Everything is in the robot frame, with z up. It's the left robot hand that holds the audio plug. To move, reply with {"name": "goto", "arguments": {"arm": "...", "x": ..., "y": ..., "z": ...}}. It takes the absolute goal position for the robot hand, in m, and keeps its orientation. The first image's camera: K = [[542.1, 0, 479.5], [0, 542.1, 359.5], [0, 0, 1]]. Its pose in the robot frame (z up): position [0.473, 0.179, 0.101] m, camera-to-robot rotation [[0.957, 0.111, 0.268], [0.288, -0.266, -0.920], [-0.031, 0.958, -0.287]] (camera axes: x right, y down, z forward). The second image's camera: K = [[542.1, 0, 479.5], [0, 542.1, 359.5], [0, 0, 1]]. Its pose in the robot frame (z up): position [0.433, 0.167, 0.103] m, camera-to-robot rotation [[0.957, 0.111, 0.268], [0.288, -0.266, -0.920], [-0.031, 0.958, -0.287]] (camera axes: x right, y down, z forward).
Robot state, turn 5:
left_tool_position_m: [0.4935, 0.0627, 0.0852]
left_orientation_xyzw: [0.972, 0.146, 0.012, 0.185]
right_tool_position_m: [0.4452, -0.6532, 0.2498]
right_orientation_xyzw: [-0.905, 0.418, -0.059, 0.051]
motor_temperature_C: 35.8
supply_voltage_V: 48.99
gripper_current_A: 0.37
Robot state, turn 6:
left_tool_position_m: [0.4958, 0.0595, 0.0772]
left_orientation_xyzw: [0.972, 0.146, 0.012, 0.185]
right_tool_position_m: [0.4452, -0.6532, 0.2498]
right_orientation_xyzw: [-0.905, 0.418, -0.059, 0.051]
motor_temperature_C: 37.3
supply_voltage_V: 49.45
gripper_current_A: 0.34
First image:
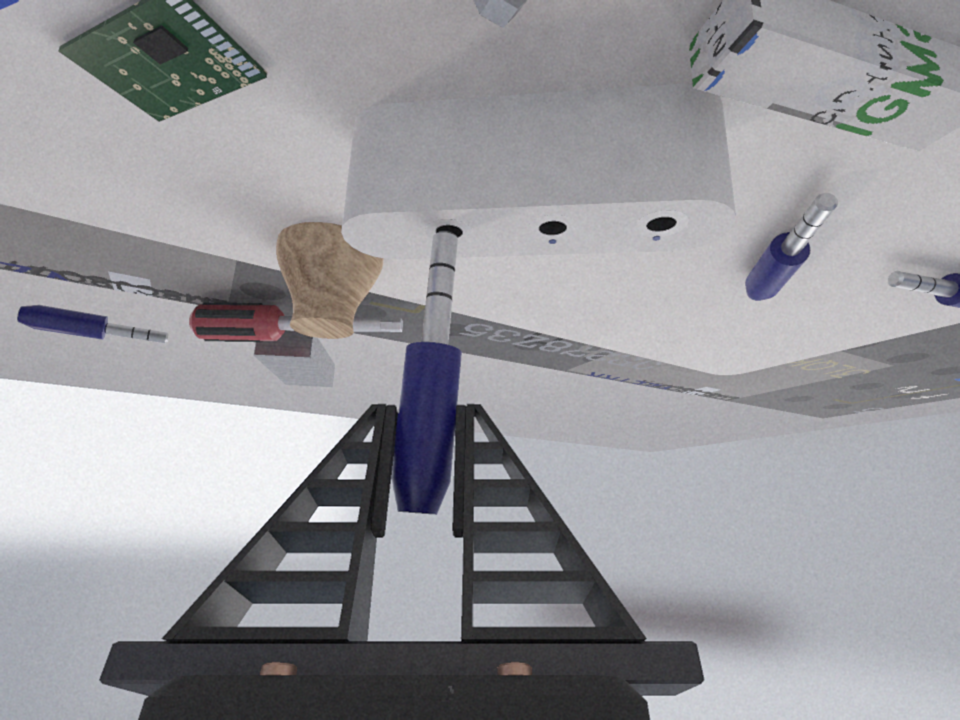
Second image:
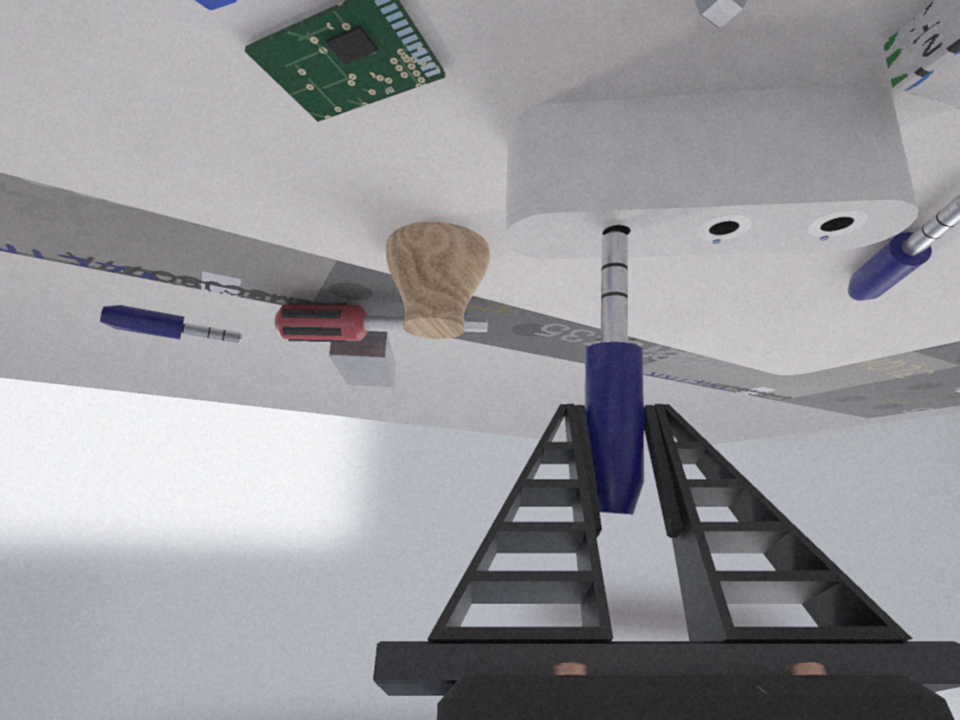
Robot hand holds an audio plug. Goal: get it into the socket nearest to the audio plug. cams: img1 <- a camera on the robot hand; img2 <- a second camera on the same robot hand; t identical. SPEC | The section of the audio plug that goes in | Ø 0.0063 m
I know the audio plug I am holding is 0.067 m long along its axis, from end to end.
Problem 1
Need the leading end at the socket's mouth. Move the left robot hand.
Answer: {"name": "goto", "arguments": {"arm": "left", "x": 0.4968, "y": 0.0587, "z": 0.0756}}
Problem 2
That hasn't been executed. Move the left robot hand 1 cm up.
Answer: {"name": "goto", "arguments": {"arm": "left", "x": 0.4958, "y": 0.0595, "z": 0.0872}}
